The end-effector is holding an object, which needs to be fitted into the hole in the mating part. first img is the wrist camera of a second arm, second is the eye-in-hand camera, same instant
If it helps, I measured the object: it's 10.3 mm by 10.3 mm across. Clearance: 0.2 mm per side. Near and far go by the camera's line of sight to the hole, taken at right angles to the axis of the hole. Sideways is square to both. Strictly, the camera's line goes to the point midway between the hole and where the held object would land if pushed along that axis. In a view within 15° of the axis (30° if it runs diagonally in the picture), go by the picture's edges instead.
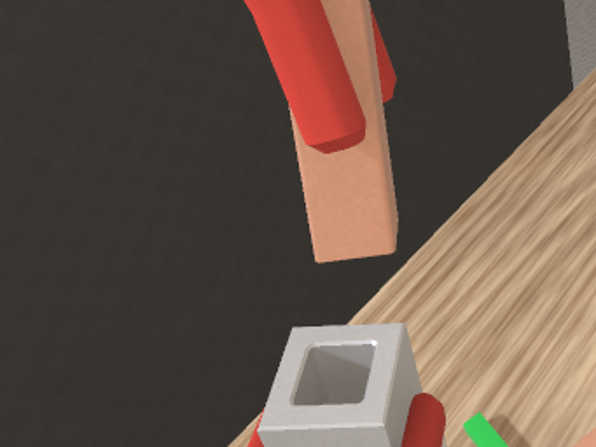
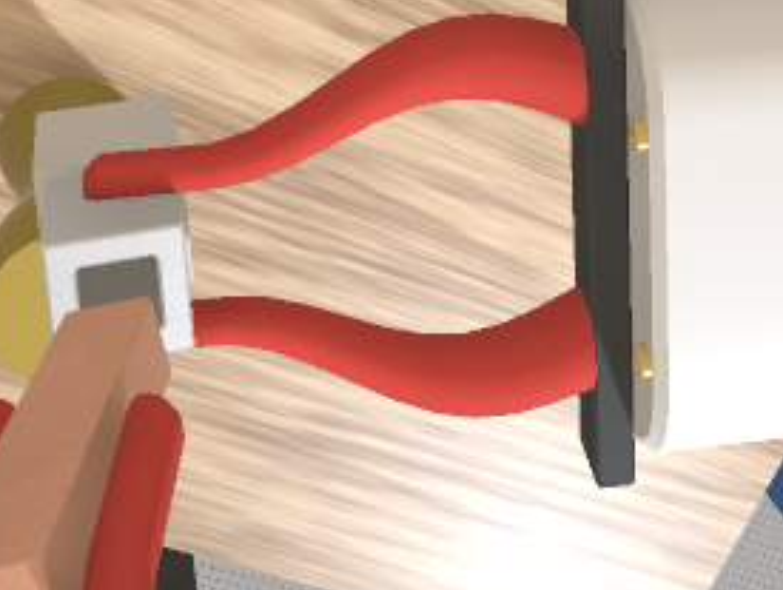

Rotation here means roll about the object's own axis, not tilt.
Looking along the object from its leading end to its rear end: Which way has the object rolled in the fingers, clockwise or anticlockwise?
Clockwise
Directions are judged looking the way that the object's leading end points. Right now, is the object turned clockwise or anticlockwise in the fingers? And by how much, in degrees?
Anticlockwise, 9.7°
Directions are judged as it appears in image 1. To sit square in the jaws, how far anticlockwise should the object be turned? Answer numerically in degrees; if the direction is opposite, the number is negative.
-9.7
